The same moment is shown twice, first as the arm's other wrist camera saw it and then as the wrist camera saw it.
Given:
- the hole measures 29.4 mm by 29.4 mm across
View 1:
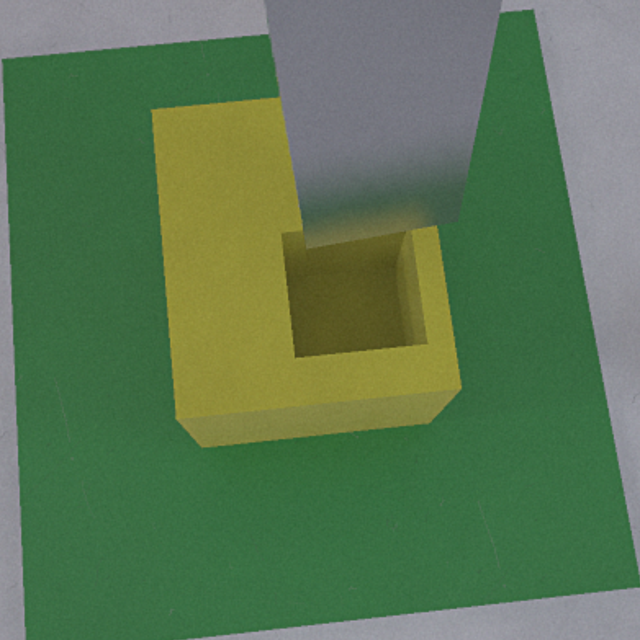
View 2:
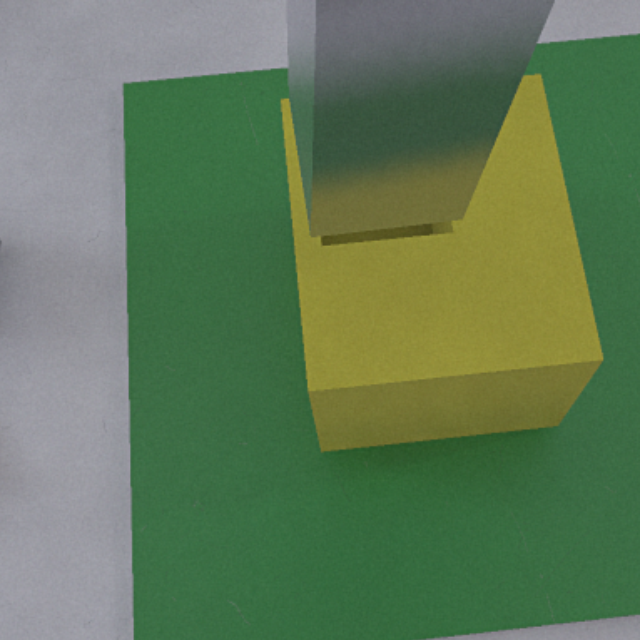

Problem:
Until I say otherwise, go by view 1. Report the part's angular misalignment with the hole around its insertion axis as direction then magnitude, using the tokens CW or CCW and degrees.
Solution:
CCW 3
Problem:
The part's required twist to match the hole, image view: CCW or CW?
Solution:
CW
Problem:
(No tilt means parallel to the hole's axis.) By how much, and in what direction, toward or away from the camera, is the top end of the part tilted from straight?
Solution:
5° away from the camera
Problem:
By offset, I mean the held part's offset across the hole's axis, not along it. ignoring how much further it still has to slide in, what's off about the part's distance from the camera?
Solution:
it's too far
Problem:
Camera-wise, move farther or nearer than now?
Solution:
Nearer
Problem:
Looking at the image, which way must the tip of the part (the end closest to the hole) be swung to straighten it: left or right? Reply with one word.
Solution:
left
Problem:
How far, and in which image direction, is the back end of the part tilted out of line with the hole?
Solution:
6° to the left
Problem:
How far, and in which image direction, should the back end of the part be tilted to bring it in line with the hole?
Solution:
6° to the right
